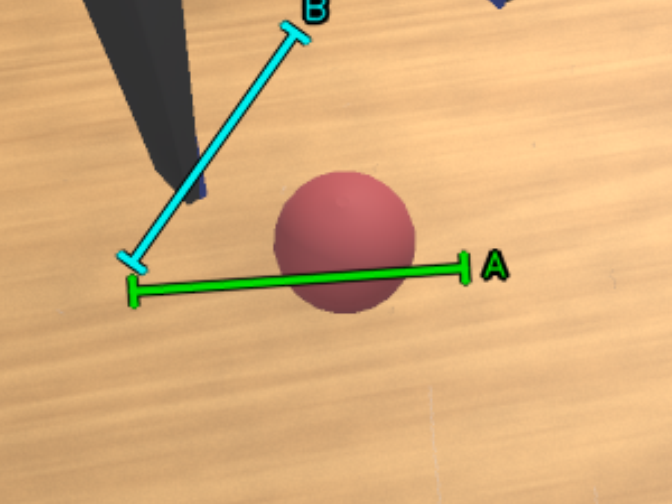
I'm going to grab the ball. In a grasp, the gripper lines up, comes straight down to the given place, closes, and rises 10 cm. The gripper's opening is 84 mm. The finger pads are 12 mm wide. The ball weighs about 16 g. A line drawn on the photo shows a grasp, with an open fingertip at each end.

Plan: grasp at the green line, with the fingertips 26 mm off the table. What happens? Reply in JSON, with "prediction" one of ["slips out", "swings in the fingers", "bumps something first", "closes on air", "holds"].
{"prediction": "slips out"}
